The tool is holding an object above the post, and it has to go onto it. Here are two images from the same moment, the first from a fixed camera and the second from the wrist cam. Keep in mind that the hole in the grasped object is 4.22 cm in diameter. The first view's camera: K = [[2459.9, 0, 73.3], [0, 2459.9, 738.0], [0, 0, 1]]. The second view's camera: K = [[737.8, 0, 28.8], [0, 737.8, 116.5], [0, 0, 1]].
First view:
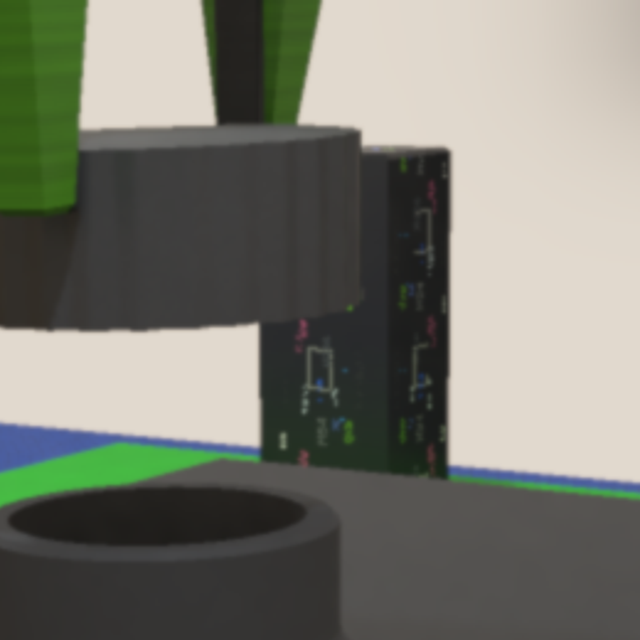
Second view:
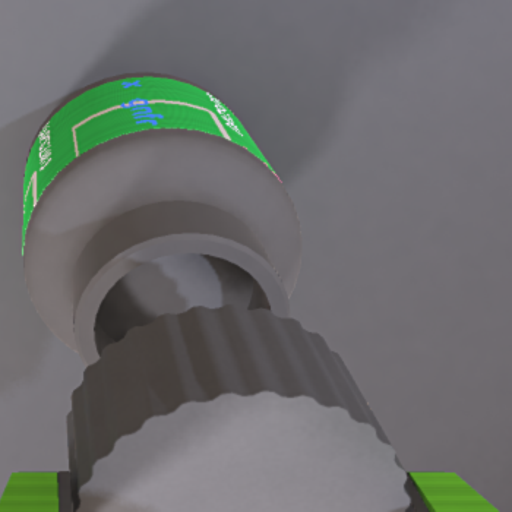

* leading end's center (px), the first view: (150, 305)
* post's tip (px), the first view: (156, 514)
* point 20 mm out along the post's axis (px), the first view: (152, 338)
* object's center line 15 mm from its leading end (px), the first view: (147, 167)
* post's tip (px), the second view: (182, 329)
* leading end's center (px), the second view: (209, 423)
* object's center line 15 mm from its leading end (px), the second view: (233, 502)
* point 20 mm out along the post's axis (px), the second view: (205, 405)
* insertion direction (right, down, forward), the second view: [0.00, -0.38, 0.93]
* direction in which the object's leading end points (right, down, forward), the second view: [0.00, -0.38, 0.93]
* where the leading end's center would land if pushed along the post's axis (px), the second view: (181, 329)
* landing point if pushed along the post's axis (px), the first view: (156, 514)
